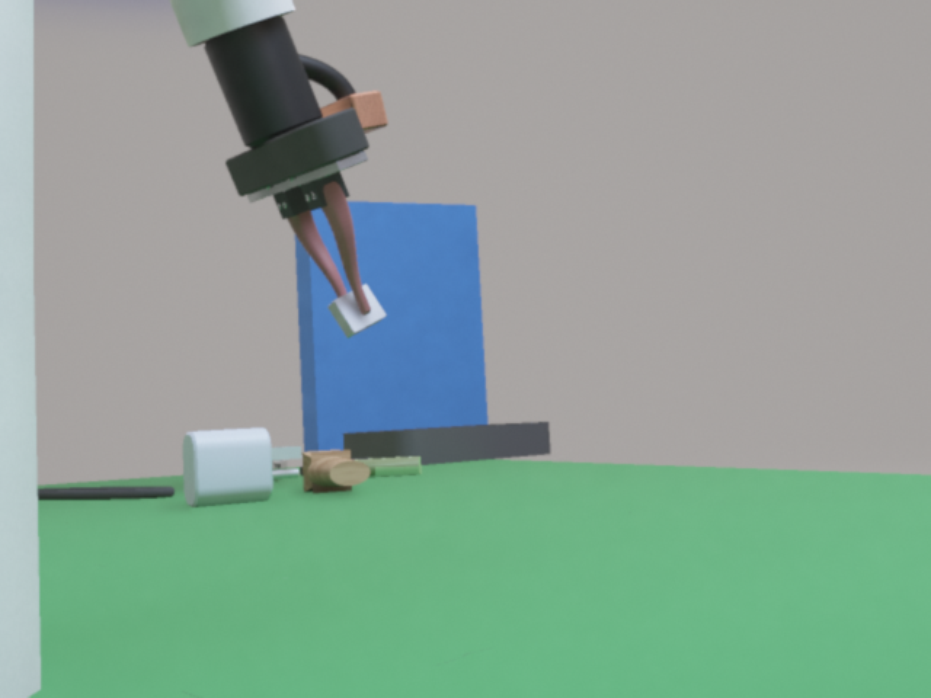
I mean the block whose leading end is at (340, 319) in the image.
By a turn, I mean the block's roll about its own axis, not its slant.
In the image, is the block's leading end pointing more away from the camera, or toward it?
Toward
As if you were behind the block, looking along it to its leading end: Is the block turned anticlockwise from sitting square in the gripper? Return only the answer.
No
